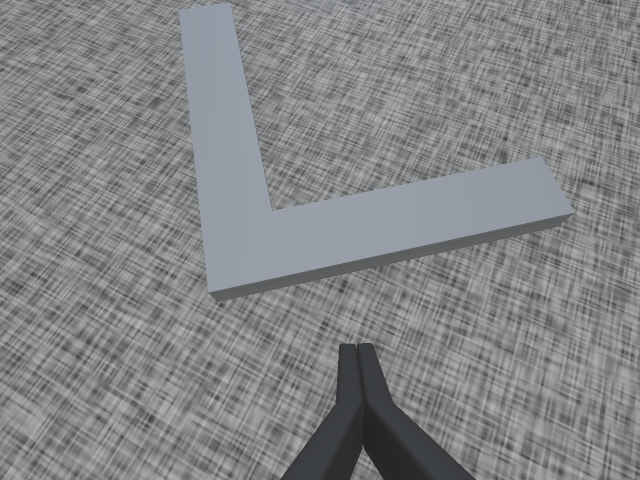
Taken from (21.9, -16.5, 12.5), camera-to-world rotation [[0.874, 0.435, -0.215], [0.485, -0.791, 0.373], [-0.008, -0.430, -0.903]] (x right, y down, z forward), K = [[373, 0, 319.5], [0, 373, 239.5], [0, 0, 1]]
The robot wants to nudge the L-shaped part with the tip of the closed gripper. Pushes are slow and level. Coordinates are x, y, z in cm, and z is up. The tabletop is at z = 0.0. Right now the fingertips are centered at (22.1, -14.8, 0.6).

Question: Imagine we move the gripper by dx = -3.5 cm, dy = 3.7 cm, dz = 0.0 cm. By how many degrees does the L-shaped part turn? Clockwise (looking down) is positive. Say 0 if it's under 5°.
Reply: 0
